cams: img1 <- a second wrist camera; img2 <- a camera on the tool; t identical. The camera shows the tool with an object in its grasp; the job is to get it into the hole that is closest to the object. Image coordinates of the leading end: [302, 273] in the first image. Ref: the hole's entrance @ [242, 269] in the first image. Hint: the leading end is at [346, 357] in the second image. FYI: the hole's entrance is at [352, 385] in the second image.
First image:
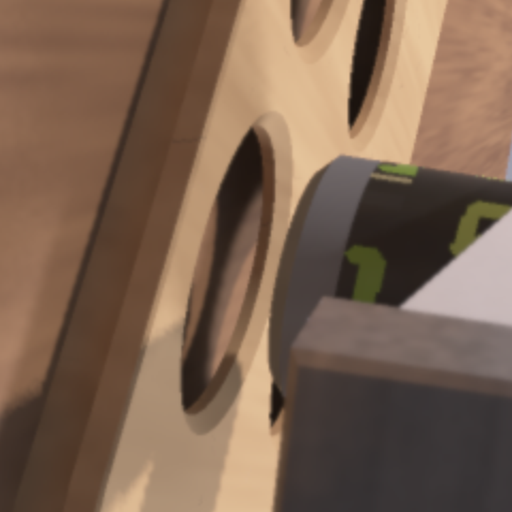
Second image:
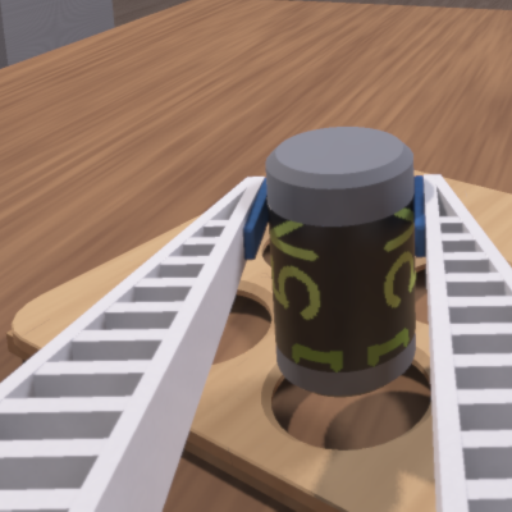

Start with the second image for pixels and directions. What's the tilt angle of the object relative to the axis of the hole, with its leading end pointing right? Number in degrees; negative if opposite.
0
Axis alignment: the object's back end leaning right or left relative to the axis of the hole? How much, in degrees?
0 degrees
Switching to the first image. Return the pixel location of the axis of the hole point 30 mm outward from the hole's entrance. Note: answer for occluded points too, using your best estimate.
[495, 308]
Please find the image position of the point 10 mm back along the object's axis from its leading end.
[387, 286]
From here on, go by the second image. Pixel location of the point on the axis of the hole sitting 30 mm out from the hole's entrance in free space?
[348, 256]
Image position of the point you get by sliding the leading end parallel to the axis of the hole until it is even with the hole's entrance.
[347, 387]
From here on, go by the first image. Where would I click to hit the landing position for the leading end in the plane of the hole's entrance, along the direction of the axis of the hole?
[241, 264]
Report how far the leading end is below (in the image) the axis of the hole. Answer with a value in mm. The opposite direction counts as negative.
-1
